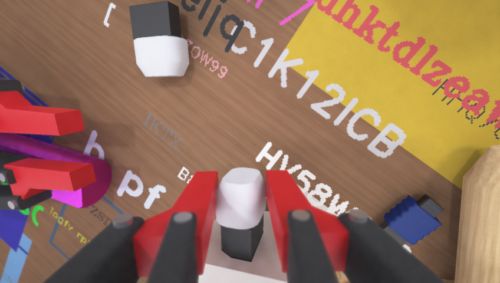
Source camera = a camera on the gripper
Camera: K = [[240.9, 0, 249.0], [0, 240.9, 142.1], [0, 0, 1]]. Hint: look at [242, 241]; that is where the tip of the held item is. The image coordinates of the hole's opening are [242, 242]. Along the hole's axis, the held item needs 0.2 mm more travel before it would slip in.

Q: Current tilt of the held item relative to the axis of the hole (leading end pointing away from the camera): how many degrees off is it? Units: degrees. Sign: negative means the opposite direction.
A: 0
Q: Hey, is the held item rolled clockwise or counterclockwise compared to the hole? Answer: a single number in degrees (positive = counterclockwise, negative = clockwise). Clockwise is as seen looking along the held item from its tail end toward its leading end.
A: 0
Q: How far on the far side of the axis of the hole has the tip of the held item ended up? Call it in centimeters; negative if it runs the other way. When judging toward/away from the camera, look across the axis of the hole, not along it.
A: 0.00
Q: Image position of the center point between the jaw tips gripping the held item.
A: [242, 183]
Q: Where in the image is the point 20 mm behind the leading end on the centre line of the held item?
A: [242, 200]
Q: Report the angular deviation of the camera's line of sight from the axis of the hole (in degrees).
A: 53
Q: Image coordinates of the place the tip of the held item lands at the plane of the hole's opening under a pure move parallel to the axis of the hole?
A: [242, 242]
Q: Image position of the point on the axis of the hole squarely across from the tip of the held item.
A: [242, 241]
